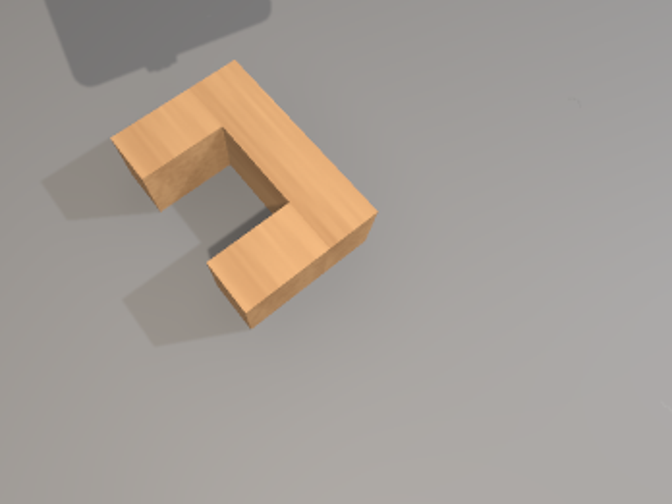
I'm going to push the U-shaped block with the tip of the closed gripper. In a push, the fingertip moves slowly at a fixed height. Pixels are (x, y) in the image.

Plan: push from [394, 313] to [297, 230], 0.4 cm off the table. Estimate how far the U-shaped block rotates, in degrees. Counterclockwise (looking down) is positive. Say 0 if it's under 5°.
0
